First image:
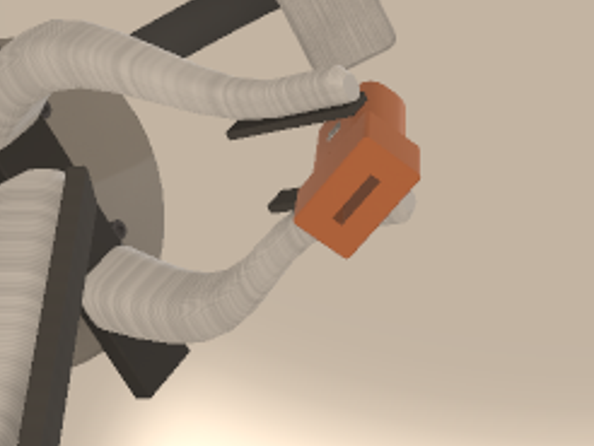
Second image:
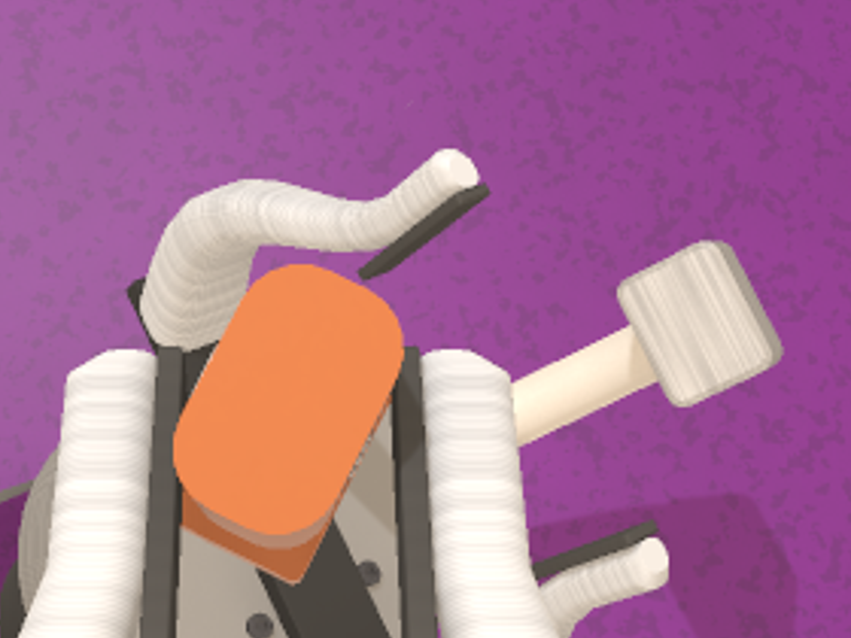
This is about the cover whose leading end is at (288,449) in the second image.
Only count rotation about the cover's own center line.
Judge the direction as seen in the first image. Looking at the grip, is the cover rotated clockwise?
no

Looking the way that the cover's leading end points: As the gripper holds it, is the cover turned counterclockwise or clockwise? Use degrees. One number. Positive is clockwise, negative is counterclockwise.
27

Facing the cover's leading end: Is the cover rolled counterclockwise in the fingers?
yes

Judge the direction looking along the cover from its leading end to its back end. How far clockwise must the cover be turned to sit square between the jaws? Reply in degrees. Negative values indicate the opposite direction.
27
